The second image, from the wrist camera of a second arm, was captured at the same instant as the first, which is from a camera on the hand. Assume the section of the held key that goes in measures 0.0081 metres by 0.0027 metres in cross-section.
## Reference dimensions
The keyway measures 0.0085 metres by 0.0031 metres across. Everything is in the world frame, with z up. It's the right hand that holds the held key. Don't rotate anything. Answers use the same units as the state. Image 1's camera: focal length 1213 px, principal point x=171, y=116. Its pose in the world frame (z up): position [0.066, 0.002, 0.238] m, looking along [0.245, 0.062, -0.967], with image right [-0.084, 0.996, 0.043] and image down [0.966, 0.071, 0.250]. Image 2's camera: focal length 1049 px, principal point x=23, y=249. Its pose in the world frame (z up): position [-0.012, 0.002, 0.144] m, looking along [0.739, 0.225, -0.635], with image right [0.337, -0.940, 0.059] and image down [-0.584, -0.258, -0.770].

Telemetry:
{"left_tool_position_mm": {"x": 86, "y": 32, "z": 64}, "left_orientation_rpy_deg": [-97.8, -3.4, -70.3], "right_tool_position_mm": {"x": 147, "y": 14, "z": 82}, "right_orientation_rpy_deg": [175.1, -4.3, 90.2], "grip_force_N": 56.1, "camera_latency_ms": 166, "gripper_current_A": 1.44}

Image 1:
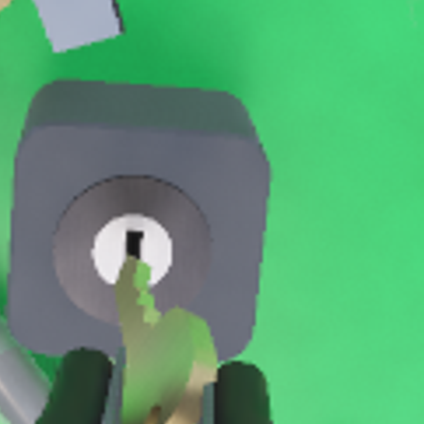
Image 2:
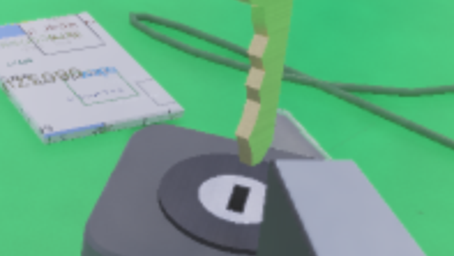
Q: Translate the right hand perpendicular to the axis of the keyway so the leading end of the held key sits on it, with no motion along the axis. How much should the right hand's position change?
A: {"x": 2, "y": 1, "z": 0}
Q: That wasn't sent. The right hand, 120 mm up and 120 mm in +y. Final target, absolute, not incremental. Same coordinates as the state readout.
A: {"x": 147, "y": 134, "z": 202}
